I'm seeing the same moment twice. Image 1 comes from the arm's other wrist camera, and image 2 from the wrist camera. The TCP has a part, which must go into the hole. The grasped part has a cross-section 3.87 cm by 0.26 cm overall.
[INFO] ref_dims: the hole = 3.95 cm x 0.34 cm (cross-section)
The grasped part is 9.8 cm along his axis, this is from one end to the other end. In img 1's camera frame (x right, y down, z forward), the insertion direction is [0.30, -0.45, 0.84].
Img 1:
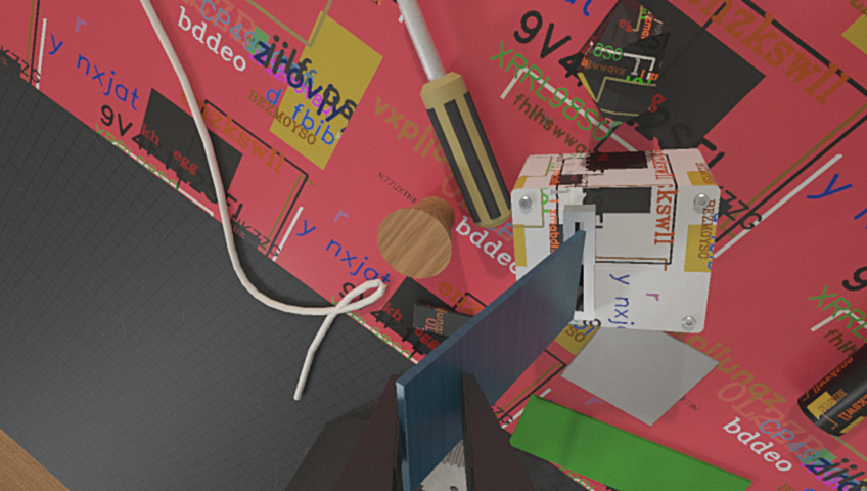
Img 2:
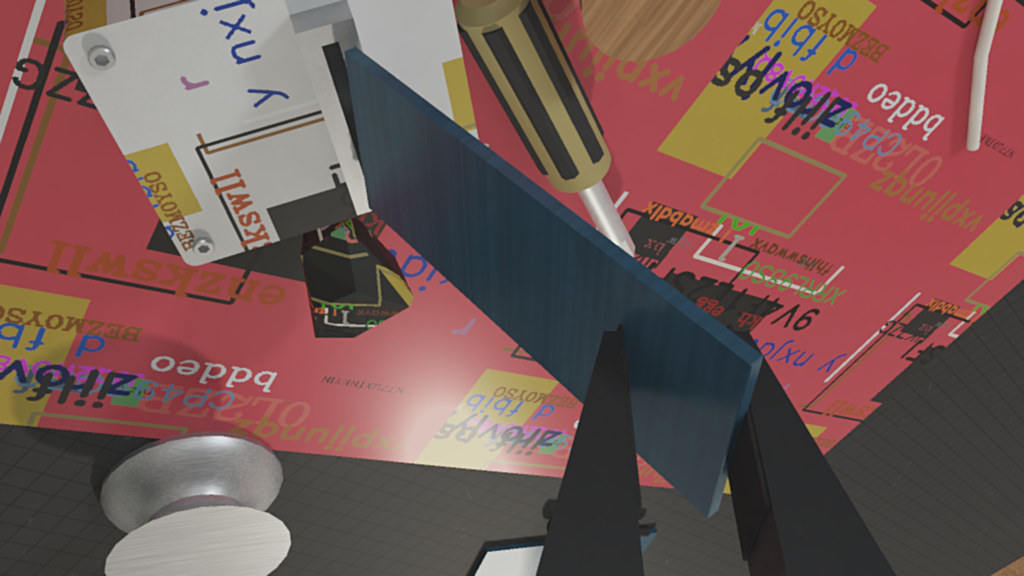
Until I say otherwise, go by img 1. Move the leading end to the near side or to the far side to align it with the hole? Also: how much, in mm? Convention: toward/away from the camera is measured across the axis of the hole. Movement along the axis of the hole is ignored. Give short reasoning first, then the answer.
Img 1: leading end at x=576, y=275, hole at x=579, y=268
Img 2: leading end at x=362, y=132, hole at x=355, y=125
Let g be the gap along the axis, d the offset away from img 1's camera, and s the offset to the right in img 1
s ≈ -0.7 mm
In img 1 it looks 2.8 mm out along the axis: 0.49 g + 0.87 d = 2.8
In img 2 it looks 1.7 mm out along the axis: 0.59 g - 0.8 d - 0.08 s = 1.7
Solving: g = 4.1 mm, d = 0.9 mm
Answer: near side, 0.9 mm
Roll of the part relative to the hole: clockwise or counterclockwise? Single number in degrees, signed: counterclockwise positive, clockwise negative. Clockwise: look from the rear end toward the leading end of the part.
-7
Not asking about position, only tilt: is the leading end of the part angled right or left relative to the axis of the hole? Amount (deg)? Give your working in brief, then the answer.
Leading end at x=576, y=275
50 mm back along its center line: x=506, y=342
If it were straight, that would be at x=567, y=360
The difference has a component of 62.9 px left
At about 3.37 px/mm, that's 62.9 / 3.37 = 18.7 mm
Its rear end leans asin(18.7 / 50) = 22° that way, so its leading end points right
Answer: right, 22°
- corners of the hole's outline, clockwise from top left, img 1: x=574, y=221, x=583, y=221, x=583, y=311, x=575, y=311
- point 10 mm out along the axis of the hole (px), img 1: x=578, y=281
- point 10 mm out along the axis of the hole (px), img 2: x=365, y=154
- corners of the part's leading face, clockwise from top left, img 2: x=343, y=50, x=355, y=46, x=377, y=202, x=368, y=207
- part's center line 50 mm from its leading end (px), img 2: x=520, y=265
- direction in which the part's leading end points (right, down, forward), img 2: [-0.64, -0.55, 0.54]
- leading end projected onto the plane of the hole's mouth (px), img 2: x=358, y=120
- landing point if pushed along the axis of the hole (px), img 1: x=577, y=270
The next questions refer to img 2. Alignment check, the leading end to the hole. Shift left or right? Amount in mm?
left, 0.8 mm
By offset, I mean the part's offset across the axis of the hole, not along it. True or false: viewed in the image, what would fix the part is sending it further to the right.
False
